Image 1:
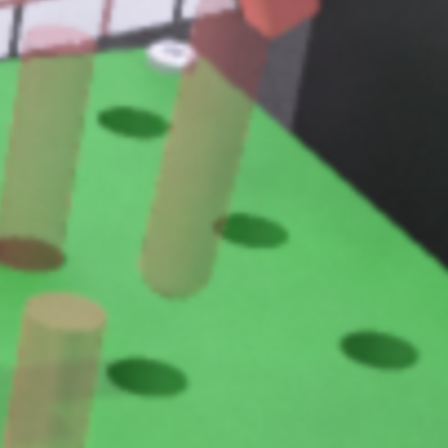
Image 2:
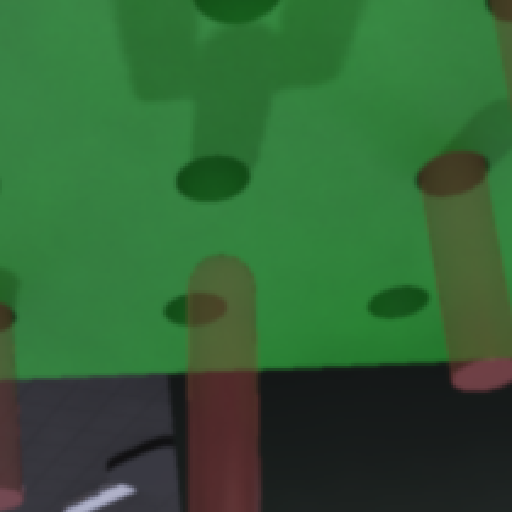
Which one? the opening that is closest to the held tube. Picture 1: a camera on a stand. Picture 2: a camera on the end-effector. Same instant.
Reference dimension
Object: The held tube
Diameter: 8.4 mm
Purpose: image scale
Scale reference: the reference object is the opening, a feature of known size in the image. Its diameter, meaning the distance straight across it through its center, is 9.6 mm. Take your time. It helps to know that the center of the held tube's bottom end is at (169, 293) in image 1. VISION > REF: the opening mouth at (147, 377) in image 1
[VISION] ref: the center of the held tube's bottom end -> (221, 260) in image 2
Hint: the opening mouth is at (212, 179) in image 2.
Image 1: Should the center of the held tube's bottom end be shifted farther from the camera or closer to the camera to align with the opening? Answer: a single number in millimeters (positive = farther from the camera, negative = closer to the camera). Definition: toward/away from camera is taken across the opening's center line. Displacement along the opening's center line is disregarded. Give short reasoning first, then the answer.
Image 1: leading end at (169, 293), opening at (147, 377)
Image 2: leading end at (221, 260), opening at (212, 179)
Let g be the gap along the axis, d the offset away from image 1's camera, and s the offset to the right in image 1
s ≈ 0.8 mm
In image 1 it looks 9.9 mm out along the axis: 0.88 g + 0.47 d = 9.9
In image 2 it looks 0.0 mm across the axis (right is positive): 0.75 d - 0.66 s = 0.0
Solving: g = 10.9 mm, d = 0.7 mm
Final answer: -0.7
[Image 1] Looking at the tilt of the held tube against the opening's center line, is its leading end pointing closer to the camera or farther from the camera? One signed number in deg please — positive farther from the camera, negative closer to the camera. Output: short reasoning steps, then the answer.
If it were straight, the held tube would be seen about 63° from end-on
It's seen about 59° from end-on
Its back end leans 63 - 59 = 4° closer to the camera, so its leading end points farther from the camera
Final answer: 4
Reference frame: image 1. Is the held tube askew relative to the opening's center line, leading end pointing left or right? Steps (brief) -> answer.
Leading end at (169, 293)
30 mm back along its center line: (223, 66)
If it were straight, that would be at (212, 55)
The difference has a component of 12.9 px right
At about 9.12 px/mm, that's 12.9 / 9.12 = 1.4 mm
Its back end leans asin(1.4 / 30) = 3° that way, so its leading end points left
Final answer: left
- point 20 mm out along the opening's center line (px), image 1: (174, 223)
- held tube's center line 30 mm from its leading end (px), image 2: (224, 483)
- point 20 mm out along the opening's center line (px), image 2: (228, 321)
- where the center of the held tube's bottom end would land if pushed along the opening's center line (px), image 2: (213, 185)
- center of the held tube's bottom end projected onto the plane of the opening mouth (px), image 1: (154, 376)
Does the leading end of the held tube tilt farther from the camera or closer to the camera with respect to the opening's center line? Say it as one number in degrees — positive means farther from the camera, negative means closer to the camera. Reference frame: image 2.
1
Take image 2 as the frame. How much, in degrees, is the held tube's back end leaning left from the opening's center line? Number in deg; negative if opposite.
5
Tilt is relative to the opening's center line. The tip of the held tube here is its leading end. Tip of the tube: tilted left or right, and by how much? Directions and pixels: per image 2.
Right by 5°
